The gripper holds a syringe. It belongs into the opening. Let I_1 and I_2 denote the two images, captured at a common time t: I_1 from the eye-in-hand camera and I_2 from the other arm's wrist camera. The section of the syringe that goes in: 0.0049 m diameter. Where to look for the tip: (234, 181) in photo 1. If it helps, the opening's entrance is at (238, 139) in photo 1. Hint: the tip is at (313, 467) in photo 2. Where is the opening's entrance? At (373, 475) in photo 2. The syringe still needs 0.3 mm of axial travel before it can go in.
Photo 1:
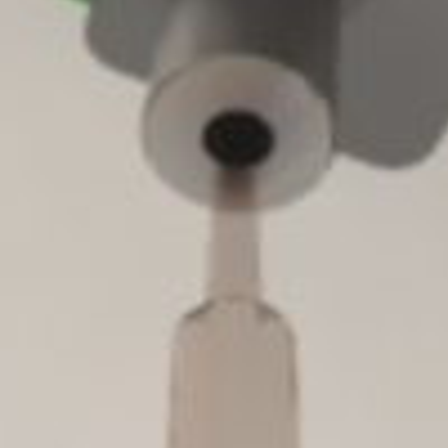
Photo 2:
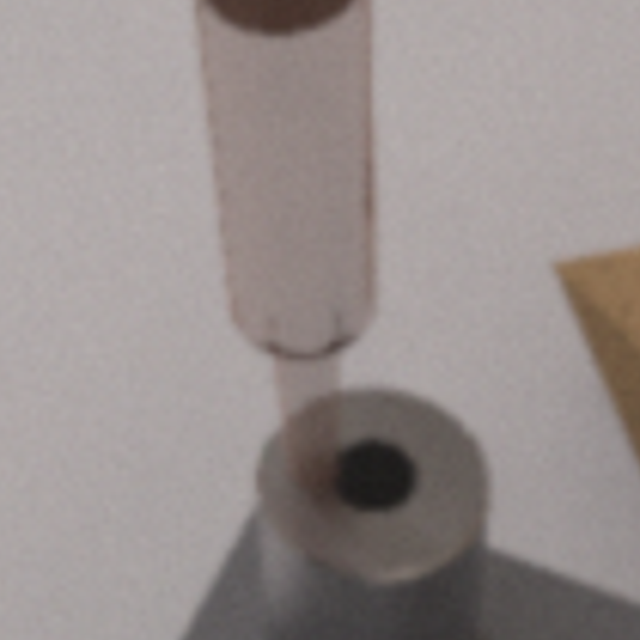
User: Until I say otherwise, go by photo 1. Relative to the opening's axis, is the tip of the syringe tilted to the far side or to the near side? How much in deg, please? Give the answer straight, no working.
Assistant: near side, 1 degree

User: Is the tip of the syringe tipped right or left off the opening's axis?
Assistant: left

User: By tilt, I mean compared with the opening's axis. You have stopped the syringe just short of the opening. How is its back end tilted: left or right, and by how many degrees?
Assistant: Right, 4°

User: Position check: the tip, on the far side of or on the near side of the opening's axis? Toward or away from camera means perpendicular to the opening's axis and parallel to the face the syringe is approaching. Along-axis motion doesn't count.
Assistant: far side

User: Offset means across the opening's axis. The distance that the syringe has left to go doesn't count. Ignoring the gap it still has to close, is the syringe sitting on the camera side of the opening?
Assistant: No
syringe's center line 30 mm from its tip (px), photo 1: (233, 425)
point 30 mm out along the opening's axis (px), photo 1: (211, 373)
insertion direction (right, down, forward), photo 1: [0.09, -0.59, 0.81]
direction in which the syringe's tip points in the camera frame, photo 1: [0.02, -0.60, 0.80]
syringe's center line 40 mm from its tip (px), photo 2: (289, 108)
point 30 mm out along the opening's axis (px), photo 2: (378, 200)
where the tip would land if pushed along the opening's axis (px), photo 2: (313, 469)
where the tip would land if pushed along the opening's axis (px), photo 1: (234, 179)

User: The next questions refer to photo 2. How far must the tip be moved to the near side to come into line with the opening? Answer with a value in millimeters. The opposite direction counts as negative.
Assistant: 0.5

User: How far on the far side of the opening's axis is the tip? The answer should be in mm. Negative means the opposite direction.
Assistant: 0.5

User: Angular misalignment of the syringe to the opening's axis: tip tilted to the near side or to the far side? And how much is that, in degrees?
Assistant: far side, 4 degrees

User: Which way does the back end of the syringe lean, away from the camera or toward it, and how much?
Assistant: Toward the camera, 4 degrees.
